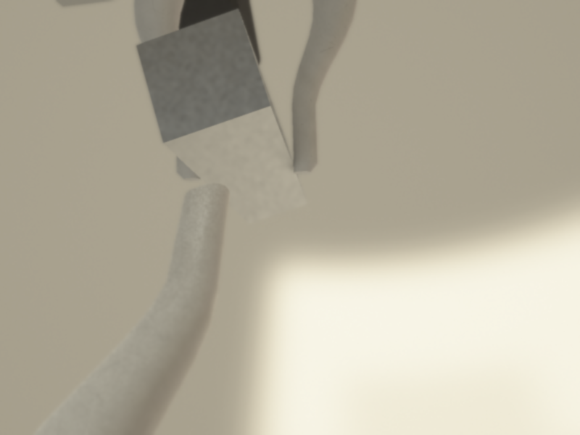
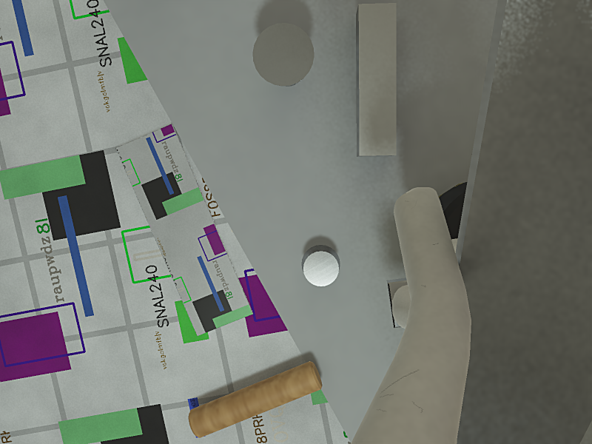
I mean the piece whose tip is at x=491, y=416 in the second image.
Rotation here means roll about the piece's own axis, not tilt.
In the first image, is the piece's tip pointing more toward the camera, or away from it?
toward
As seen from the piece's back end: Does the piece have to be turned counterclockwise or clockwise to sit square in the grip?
counterclockwise
